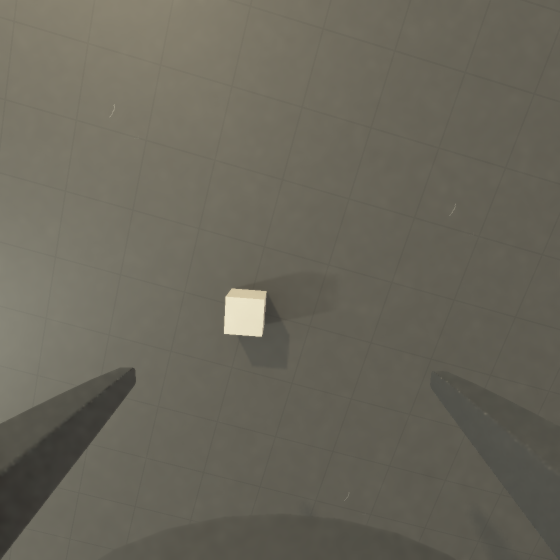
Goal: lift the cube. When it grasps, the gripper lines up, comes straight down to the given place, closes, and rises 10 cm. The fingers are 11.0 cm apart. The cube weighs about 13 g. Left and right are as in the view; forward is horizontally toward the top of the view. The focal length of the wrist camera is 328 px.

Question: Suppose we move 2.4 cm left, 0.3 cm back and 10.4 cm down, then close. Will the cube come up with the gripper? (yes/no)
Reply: yes

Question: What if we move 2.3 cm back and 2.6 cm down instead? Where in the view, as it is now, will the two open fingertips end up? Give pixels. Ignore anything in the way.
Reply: (164, 395) and (401, 398)

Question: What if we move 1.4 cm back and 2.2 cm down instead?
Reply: (159, 381) and (406, 384)

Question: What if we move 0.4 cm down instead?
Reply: (139, 370) and (426, 373)

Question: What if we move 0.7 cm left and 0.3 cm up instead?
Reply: (113, 379) and (415, 382)

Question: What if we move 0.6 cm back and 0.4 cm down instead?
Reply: (140, 385) and (423, 388)

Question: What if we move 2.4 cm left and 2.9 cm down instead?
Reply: (112, 345) and (351, 348)

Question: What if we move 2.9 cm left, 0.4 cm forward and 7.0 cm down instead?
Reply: (139, 312) and (327, 313)

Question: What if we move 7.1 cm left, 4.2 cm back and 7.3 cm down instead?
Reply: (80, 382) and (257, 384)
